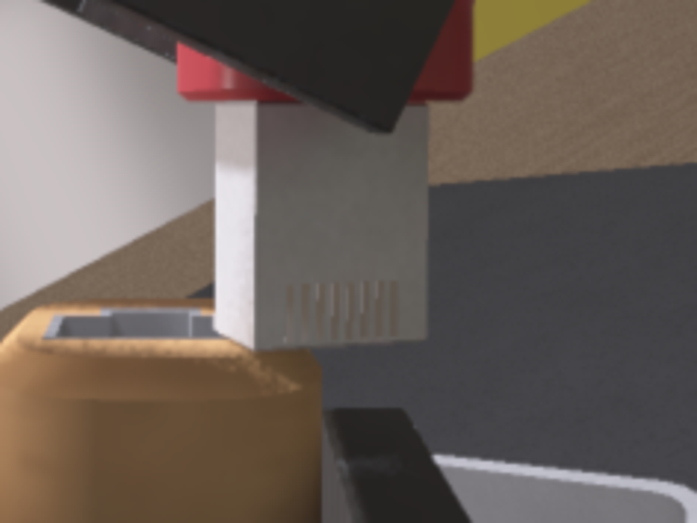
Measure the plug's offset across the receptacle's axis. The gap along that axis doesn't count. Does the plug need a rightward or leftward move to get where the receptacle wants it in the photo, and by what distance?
Leftward, 11.0 mm

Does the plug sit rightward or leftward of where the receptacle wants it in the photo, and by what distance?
Rightward, 11.0 mm

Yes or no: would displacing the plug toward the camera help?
No

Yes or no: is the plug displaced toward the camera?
Yes

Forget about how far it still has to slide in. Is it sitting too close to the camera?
Yes
